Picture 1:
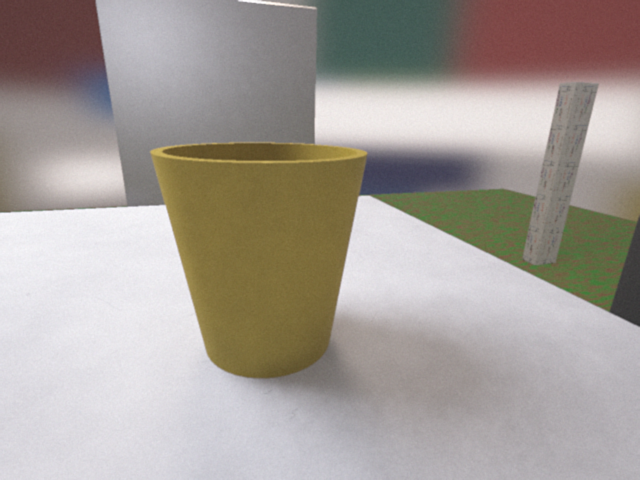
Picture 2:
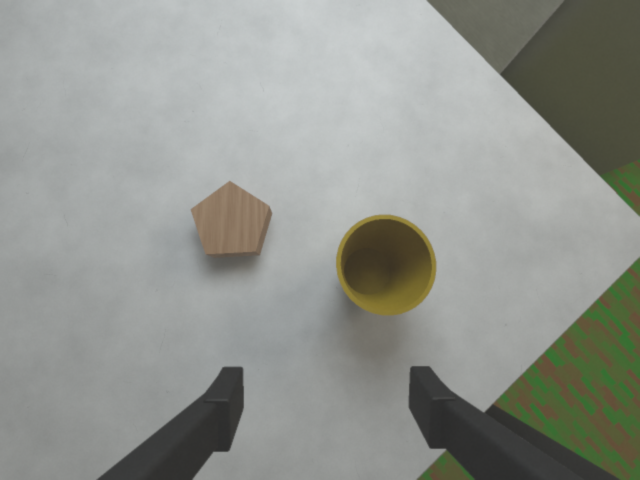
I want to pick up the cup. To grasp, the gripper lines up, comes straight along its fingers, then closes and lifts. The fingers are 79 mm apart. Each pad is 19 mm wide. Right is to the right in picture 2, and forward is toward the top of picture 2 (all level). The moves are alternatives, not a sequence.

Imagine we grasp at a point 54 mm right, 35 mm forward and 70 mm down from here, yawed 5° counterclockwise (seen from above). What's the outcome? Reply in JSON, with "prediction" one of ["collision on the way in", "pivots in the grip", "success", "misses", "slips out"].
{"prediction": "slips out"}

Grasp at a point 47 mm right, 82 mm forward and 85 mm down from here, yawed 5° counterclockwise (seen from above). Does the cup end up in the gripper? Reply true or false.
true

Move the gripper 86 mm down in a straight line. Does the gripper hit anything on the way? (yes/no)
no

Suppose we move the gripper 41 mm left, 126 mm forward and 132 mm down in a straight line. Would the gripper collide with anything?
Yes

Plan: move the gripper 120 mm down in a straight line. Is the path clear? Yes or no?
Yes

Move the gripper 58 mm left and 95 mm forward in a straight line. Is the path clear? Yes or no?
Yes
